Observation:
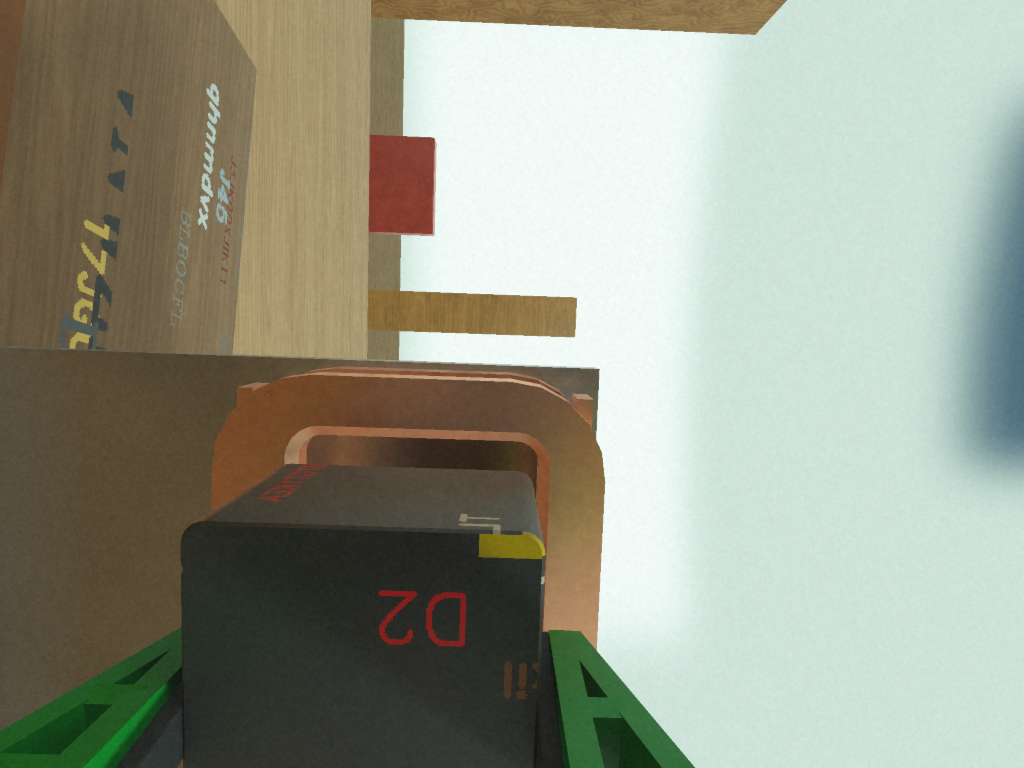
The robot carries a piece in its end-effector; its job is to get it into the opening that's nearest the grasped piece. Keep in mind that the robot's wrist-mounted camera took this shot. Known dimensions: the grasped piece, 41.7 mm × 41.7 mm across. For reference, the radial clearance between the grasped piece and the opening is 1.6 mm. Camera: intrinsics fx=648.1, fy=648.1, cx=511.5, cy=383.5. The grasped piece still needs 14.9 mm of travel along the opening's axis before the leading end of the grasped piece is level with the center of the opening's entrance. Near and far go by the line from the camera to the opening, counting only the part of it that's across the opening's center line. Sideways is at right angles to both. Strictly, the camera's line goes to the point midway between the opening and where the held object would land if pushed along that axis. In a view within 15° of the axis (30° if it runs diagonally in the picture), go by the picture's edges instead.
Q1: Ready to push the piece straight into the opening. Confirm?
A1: Yes. It's lined up and straight, so slide it straight in.
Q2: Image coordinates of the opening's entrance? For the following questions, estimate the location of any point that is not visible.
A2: (415, 558)
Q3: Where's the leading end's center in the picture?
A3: (402, 591)
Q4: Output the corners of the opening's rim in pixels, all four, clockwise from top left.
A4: (295, 435), (540, 444), (530, 676), (294, 669)
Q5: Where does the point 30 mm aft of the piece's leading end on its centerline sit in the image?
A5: (362, 696)
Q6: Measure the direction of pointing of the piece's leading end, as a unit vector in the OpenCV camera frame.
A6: [-0.01, -0.09, 1.00]
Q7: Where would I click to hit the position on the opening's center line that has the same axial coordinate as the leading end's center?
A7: (403, 591)
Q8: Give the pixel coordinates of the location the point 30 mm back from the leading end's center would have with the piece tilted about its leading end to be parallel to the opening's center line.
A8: (362, 696)
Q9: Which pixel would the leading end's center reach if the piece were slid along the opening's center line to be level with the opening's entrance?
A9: (414, 558)
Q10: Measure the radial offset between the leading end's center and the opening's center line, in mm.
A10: 0.2 mm
